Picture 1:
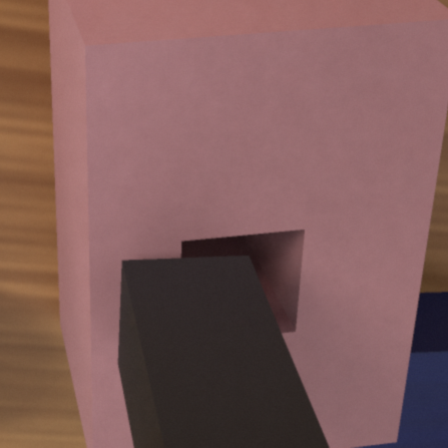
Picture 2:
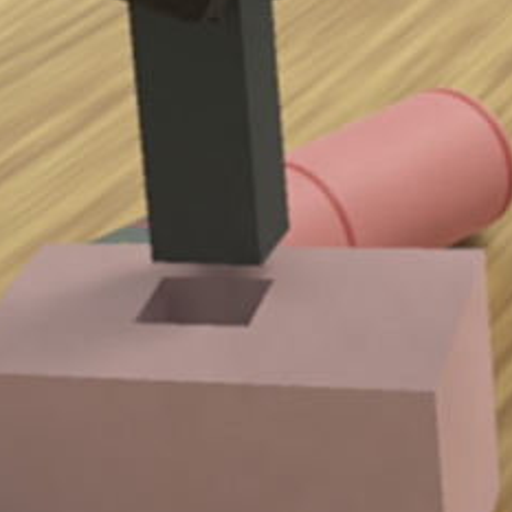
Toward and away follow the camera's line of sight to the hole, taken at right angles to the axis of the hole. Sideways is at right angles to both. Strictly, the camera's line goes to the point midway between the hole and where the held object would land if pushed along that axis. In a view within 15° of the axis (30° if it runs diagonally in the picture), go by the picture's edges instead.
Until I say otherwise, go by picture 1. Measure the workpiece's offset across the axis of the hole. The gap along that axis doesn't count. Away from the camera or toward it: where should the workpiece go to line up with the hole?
Away from it
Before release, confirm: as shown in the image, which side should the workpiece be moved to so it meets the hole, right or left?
Right
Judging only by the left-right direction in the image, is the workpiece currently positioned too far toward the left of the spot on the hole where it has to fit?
Yes
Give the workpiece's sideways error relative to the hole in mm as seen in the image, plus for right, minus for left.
-6 mm
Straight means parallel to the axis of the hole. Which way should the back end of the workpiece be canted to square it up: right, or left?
It should be canted right.
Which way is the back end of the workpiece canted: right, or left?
It's canted left.
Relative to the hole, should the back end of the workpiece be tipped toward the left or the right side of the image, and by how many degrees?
Toward the right side, 3 degrees
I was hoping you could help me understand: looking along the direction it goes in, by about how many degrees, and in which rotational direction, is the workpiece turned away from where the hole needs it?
2° clockwise
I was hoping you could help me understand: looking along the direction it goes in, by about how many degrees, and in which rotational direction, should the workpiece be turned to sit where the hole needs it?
2° counterclockwise
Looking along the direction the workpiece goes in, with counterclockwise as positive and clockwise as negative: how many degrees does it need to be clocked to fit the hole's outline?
2°
